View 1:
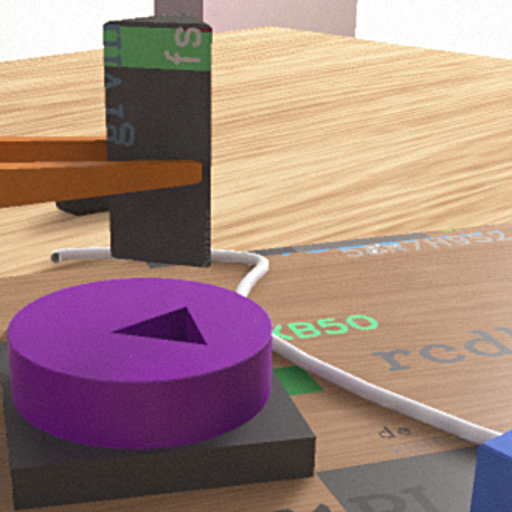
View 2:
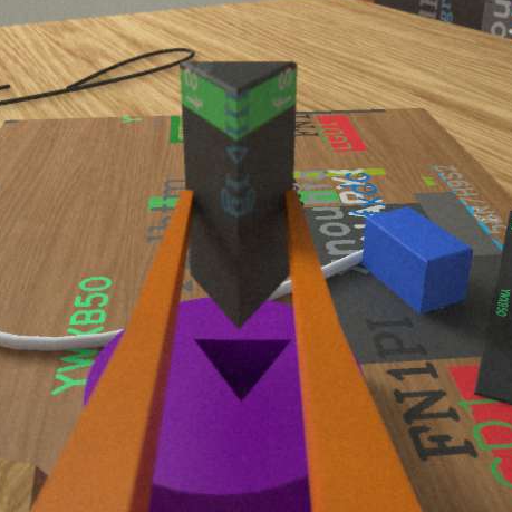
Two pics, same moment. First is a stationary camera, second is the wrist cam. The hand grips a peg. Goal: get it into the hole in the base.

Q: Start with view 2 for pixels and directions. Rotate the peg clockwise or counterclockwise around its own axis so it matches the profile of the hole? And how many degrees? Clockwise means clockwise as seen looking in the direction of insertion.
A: clockwise, 0.4°
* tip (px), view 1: [169, 254]
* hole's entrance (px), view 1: [167, 327]
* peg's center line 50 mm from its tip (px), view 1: [167, 43]
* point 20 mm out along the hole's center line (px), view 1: [166, 252]
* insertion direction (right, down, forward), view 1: [0.01, 0.90, 0.43]
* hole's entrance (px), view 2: [242, 358]
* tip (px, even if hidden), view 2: [239, 293]
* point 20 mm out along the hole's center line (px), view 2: [241, 292]
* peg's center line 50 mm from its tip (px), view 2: [238, 94]
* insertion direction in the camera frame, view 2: [0.00, 0.90, 0.43]
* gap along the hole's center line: 1.92 cm
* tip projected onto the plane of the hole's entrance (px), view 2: [240, 356]
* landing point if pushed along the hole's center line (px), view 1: [170, 326]
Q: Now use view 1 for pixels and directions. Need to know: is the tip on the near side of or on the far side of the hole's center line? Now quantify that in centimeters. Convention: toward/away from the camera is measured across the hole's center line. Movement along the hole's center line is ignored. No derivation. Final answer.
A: far side, 0.07 cm
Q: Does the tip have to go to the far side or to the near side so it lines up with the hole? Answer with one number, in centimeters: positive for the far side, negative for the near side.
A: -0.07
